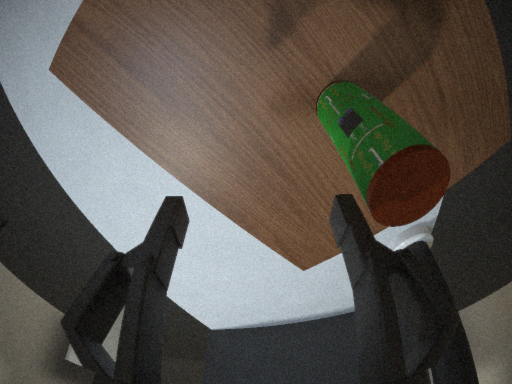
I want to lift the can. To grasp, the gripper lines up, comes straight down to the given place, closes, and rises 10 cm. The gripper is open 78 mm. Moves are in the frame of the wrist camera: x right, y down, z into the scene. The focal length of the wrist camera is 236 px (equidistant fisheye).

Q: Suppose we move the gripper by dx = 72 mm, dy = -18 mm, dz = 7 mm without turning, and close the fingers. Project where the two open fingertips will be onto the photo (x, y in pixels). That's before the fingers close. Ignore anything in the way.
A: [316, 176] and [424, 177]

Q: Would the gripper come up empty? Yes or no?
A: No
